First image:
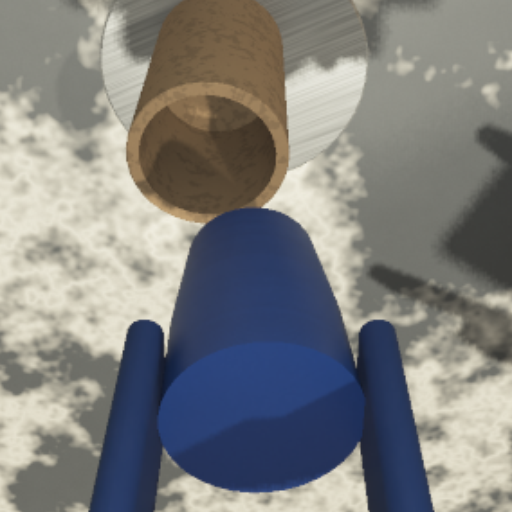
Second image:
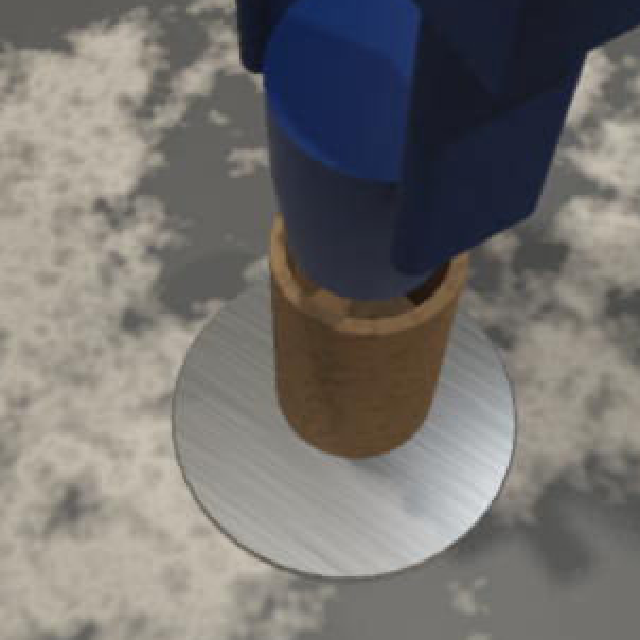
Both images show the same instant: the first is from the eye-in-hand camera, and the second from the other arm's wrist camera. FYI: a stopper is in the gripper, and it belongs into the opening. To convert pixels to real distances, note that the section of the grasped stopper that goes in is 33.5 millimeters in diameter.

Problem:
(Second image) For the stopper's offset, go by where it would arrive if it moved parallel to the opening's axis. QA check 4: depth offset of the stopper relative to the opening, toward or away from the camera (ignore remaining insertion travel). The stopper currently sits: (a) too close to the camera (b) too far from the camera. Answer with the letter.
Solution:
a

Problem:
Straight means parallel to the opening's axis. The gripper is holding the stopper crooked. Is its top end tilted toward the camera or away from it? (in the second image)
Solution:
toward

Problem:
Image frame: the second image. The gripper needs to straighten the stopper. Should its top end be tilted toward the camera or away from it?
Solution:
away

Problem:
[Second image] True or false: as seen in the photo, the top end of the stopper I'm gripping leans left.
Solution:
False

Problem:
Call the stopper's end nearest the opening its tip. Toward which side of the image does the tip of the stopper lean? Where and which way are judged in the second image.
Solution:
Left

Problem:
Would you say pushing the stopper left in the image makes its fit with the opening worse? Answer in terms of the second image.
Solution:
Yes
